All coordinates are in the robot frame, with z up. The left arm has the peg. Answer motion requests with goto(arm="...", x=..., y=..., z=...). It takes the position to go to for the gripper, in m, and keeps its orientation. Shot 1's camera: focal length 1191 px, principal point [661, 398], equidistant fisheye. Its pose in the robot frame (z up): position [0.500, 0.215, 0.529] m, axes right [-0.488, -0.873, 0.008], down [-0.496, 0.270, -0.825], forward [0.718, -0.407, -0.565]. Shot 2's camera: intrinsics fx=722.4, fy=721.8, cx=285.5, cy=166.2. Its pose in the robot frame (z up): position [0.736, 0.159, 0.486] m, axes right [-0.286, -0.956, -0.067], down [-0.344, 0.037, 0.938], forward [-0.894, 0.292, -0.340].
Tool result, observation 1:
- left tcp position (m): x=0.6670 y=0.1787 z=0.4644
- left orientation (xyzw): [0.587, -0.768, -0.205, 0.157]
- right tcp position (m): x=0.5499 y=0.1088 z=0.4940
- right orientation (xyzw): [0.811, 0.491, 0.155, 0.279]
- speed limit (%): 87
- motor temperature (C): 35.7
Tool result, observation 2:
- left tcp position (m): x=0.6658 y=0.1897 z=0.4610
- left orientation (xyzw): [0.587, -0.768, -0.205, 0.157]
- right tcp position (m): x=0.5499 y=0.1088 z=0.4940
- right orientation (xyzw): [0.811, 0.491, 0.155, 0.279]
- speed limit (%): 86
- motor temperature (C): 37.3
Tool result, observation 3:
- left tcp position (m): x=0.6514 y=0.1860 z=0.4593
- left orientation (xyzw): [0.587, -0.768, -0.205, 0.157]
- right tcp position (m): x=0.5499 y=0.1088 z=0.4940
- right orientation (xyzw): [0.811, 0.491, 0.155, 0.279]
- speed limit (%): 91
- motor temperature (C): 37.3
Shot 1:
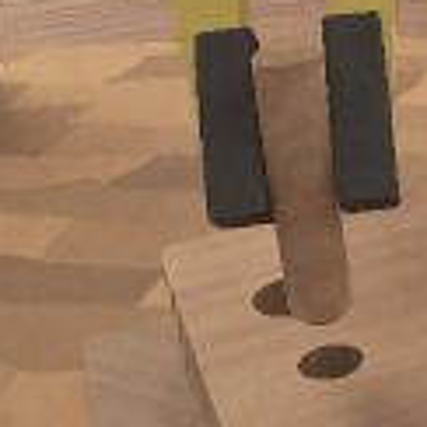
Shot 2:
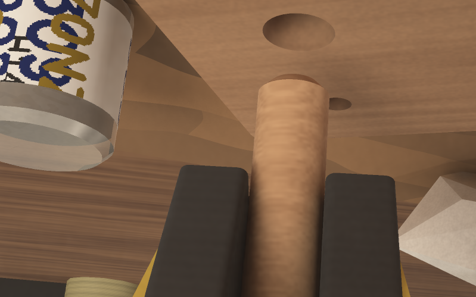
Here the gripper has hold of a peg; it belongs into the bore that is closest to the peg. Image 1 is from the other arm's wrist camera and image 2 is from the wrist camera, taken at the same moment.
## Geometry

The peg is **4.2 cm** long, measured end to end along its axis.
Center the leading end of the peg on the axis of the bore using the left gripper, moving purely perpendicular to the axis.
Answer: goto(arm="left", x=0.6512, y=0.1860, z=0.4593)
